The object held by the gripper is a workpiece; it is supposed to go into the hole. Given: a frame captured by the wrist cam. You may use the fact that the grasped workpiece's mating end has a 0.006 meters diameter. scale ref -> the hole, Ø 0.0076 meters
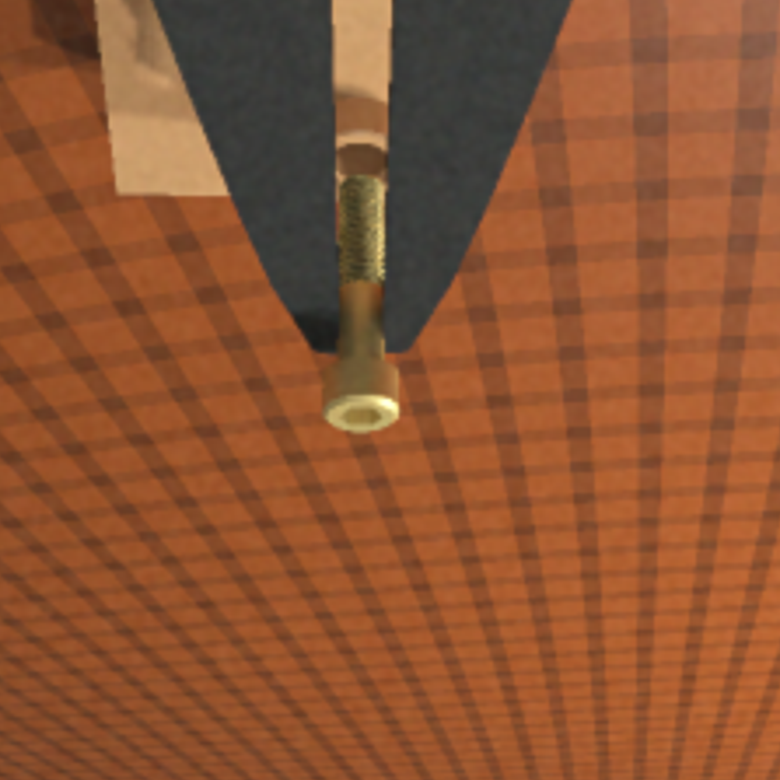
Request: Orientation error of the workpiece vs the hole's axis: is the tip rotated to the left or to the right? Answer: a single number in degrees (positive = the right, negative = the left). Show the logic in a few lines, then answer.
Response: Tip at (361,186)
30 mm back along its center line: (361,380)
If it were straight, that would be at (359,371)
The difference has a component of 1.9 px to the right
At about 8.28 px/mm, that's 1.9 / 8.28 = 0.2 mm
Its back end leans asin(0.2 / 30) = 0° that way
So: 0

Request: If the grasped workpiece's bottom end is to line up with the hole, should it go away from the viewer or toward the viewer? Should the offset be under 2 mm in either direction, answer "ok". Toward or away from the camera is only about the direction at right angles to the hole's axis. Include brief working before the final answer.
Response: Tip at (361,186), hole at (359,167)
Gap along the axis ≈ 2.7 mm
Pushed straight in, it lands at (361,171)
Its miss has a component of 4.1 px away from the viewer
Scale that way ≈ 4.9 px/mm
Offset = 4.1 / 4.9 = 0.8 mm
So: ok

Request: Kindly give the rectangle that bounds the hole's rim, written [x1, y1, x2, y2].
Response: [330, 148, 387, 185]

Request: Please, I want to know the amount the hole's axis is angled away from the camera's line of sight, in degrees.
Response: 47°

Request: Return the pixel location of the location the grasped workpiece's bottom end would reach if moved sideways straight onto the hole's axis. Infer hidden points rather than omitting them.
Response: (359,181)

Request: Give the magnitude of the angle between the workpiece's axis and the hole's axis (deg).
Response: 4°
